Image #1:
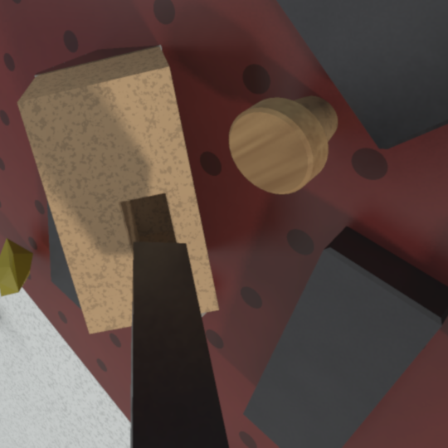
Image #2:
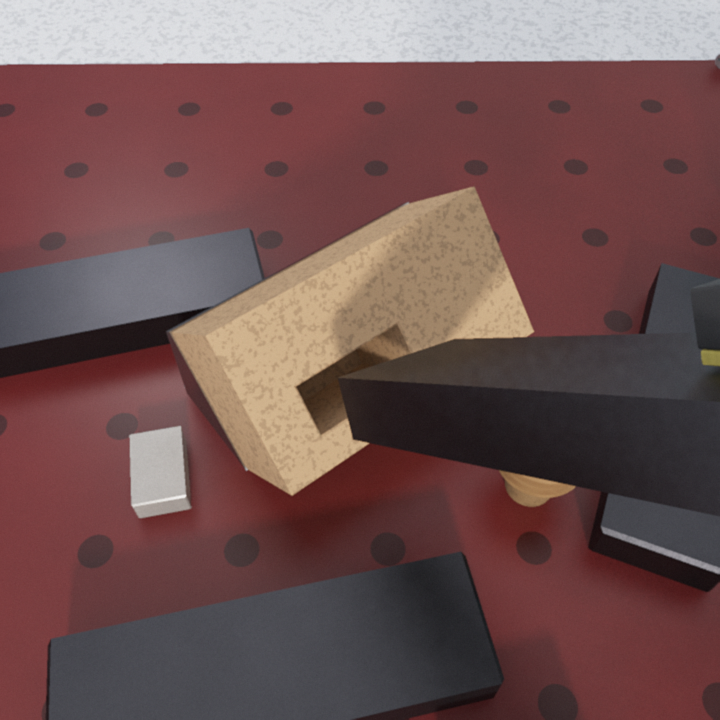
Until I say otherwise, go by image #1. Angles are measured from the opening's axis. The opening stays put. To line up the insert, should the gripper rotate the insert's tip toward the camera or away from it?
Rotate the tip 4° toward the camera.
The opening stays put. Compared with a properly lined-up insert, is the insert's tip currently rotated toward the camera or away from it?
The tip is rotated 4° away from the camera.
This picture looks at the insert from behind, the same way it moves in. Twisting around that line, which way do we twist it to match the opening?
Counterclockwise.
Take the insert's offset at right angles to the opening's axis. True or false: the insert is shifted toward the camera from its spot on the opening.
False
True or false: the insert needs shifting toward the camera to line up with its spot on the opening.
True
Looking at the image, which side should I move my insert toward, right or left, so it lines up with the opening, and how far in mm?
Right, 1 mm
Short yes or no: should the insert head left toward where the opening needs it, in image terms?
No
